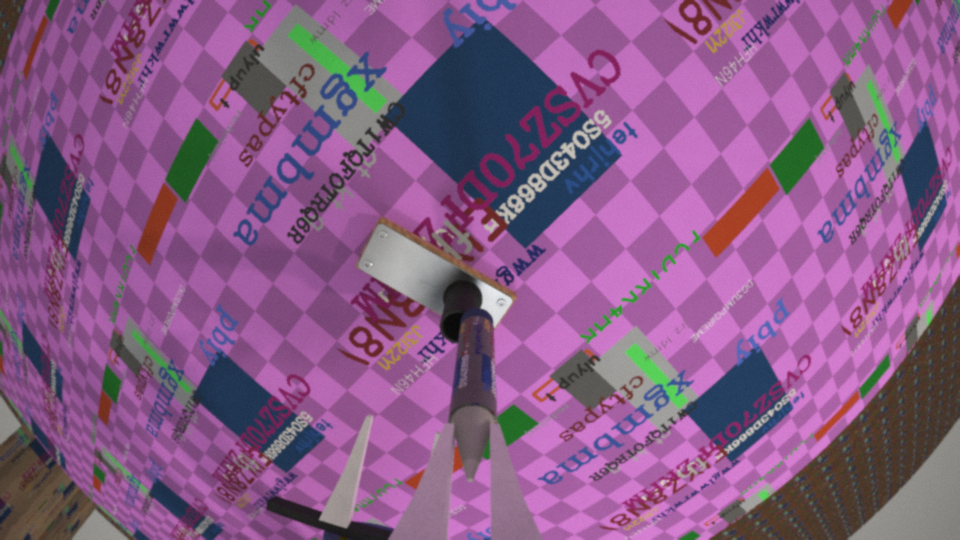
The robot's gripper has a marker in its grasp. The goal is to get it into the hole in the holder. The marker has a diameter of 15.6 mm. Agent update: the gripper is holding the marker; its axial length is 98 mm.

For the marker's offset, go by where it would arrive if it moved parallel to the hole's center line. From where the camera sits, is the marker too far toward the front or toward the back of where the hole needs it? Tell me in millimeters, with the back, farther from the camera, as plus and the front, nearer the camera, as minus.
-5.9 mm
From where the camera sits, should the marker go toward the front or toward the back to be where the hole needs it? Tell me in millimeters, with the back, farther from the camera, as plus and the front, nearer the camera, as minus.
+5.9 mm
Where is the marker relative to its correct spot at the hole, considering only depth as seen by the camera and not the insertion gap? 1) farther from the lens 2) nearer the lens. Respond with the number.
2
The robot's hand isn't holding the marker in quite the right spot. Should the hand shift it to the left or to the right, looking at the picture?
It should shift it to the left.
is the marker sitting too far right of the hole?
yes
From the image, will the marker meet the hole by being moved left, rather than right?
Yes
